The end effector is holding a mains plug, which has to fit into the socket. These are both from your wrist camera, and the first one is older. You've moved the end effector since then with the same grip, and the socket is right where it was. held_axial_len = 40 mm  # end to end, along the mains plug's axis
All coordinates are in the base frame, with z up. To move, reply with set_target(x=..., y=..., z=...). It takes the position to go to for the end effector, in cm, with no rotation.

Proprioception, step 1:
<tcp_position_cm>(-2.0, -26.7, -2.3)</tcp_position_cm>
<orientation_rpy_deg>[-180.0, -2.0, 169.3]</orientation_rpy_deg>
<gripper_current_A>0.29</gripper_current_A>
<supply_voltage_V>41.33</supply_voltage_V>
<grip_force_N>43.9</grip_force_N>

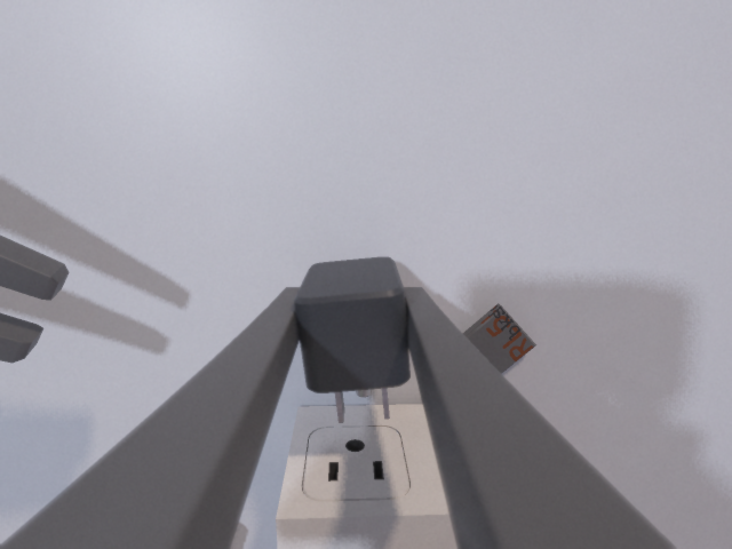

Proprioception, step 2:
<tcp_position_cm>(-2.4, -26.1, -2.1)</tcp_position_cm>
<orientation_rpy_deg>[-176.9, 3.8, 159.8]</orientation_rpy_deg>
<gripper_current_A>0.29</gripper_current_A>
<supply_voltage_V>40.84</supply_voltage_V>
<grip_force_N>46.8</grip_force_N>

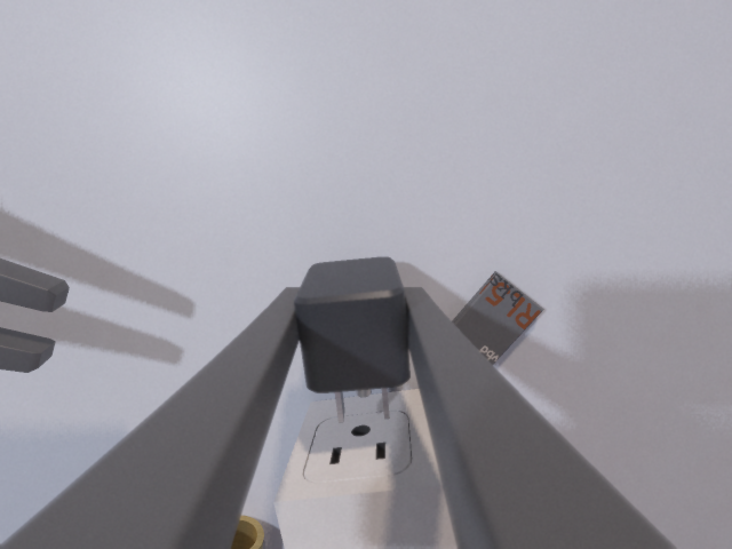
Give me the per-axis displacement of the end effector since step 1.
(-0.4, 0.6, 0.2)
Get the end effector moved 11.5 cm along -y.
set_target(x=-2.4, y=-37.6, z=-2.1)
